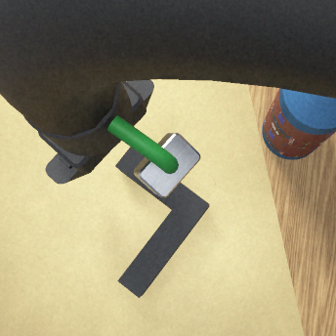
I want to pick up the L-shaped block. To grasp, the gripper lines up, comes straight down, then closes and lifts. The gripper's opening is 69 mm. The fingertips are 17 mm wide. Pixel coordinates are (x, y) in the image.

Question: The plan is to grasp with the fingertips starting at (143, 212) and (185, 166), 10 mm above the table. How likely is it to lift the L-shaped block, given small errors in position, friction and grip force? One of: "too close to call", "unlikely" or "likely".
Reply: likely
